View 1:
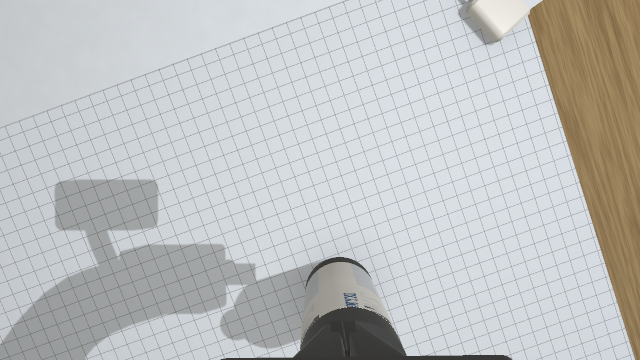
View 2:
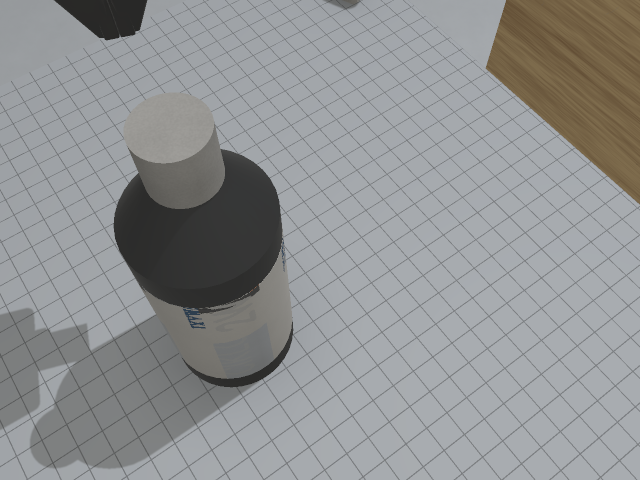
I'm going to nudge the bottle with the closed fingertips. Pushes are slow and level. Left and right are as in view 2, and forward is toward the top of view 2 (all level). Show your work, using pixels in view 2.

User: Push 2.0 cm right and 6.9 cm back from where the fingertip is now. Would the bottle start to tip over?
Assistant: Center of mass: (216, 272)
Path: (119, 30) to (149, 195)
The push is 16.7 cm up, and the edge of the base is 3.1 cm past the center of mass.
Tipping takes table friction over about 0.2, and most tables have more.
Answer: Yes.
